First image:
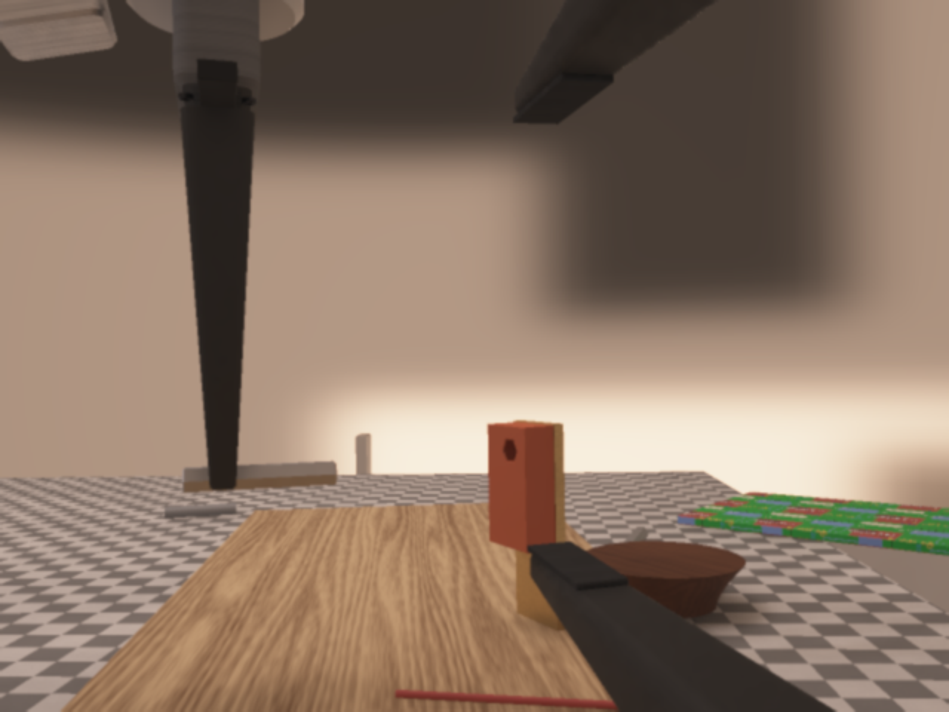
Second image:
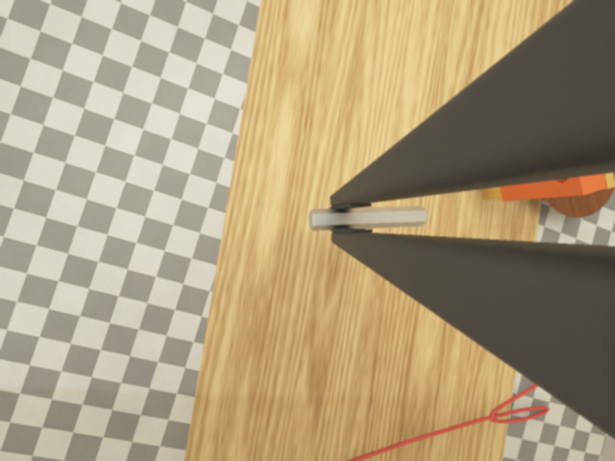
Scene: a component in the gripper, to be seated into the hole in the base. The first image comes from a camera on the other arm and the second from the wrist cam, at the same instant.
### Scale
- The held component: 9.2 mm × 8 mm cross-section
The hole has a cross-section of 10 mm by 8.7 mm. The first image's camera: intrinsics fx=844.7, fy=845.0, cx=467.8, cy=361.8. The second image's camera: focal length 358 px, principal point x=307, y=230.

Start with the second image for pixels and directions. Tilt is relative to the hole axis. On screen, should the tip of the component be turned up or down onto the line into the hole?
up
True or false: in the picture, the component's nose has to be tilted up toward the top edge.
True
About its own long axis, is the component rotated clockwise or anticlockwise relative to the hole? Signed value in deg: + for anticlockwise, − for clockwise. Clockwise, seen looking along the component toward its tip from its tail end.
0.0
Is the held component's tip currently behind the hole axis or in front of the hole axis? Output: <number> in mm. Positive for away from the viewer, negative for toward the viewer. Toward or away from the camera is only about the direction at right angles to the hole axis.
+3
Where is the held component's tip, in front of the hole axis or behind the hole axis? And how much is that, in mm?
behind, 3 mm
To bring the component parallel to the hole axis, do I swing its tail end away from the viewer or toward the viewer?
away
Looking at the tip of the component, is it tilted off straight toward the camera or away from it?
Away
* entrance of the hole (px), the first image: x=509, y=450
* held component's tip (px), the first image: x=335, y=472
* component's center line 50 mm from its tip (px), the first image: x=187, y=480
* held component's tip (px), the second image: x=423, y=216
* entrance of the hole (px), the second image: x=559, y=174
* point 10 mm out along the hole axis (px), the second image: x=542, y=179
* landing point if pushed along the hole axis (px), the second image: x=553, y=175
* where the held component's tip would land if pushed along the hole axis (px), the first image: x=509, y=457
